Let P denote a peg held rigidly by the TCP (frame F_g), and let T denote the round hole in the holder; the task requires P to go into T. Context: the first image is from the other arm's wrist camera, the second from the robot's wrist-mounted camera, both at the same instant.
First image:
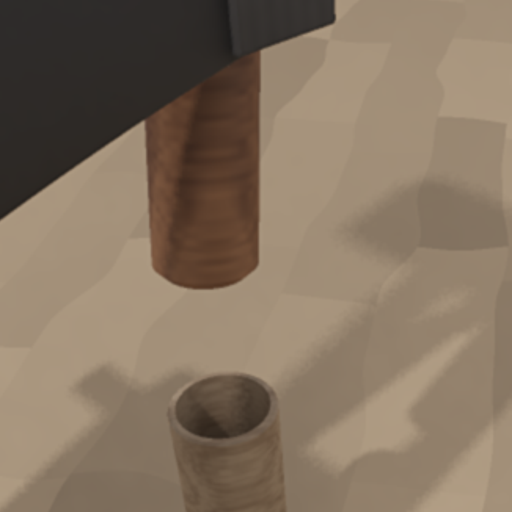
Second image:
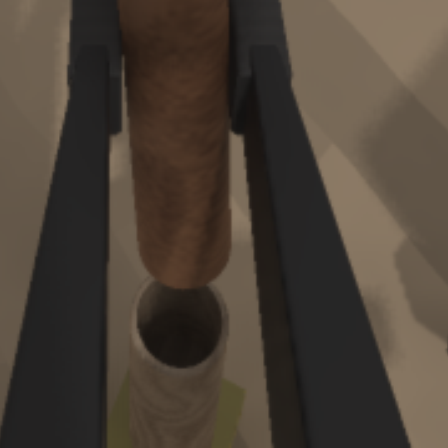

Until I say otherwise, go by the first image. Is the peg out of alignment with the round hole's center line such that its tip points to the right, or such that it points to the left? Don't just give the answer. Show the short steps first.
Tip at x=205, y=271
20 mm back along its center line: x=202, y=134
If it were straight, that would be at x=189, y=143
The difference has a component of 13.9 px to the right
At about 7.72 px/mm, that's 13.9 / 7.72 = 1.8 mm
Its top leans asin(1.8 / 20) = 5° that way, so its tip points to the left
Final answer: left
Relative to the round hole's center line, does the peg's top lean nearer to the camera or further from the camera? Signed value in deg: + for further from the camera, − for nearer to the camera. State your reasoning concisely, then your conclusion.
Tip at x=205, y=271
20 mm back along its center line: x=202, y=134
If it were straight, that would be at x=189, y=143
The difference has a component of 8.5 px further from the camera
At about 3.11 px/mm, that's 8.5 / 3.11 = 2.7 mm
Its top leans asin(2.7 / 20) = 8° that way, so its tip points nearer to the camera
Final answer: 8
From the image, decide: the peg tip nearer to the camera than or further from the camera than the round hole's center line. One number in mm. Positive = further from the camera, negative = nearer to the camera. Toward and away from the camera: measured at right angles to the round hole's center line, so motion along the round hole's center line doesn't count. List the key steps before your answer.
The first image: tip at x=205, y=271, round hole at x=222, y=405
The second image: tip at x=184, y=248, round hole at x=179, y=318
Let g be the gap along the axis, d the offset away from the first image's camera, and s the offset to the right in the first image
s ≈ 0.0 mm
In the first image it looks 19.0 mm out along the axis: 0.75 g + 0.66 d = 19.0
In the second image it looks 0.0 mm across the axis (right is positive): -0.88 d + 0.47 s = 0.0
Solving: g = 25.3 mm, d = 0.0 mm
Final answer: 0.0
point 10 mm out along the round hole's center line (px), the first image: x=216, y=356
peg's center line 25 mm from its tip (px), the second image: x=179, y=141
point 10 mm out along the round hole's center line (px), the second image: x=181, y=292
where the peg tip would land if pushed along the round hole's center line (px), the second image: x=179, y=318
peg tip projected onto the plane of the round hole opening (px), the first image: x=222, y=405
